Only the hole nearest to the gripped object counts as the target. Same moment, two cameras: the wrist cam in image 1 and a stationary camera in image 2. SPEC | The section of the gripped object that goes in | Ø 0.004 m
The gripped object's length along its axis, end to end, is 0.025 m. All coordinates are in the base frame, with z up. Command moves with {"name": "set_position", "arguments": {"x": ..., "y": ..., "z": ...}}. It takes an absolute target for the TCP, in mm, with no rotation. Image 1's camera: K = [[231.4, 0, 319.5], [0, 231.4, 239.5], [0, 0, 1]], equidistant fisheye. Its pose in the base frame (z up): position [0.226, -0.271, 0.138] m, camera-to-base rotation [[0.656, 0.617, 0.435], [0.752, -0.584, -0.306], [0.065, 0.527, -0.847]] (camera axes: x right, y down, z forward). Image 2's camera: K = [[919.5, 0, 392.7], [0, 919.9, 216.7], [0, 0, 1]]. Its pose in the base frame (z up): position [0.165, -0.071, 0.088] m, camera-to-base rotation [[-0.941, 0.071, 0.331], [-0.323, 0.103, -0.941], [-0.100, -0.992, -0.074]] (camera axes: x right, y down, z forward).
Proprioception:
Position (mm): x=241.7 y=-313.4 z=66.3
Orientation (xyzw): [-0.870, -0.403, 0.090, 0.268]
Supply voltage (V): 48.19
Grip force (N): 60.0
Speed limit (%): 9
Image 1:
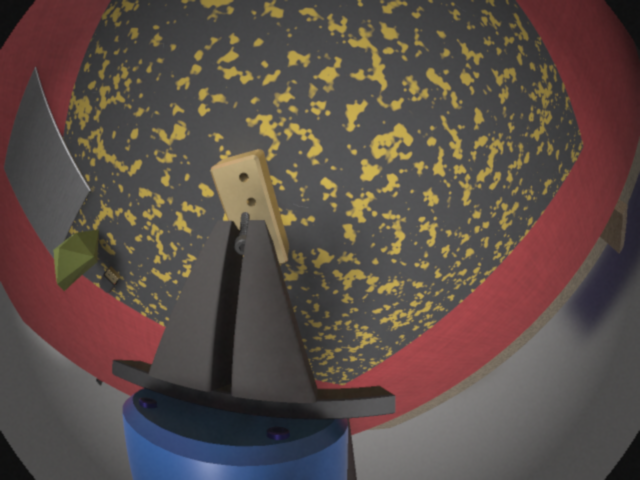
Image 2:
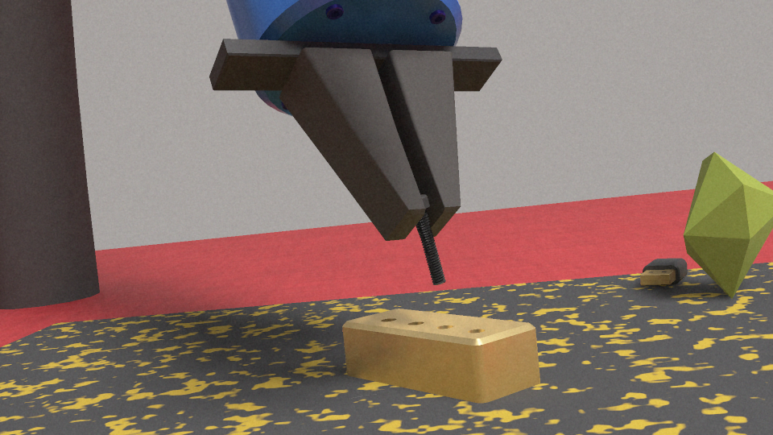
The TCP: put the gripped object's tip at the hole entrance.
{"name": "set_position", "arguments": {"x": 241.0, "y": -312.4, "z": 53.8}}
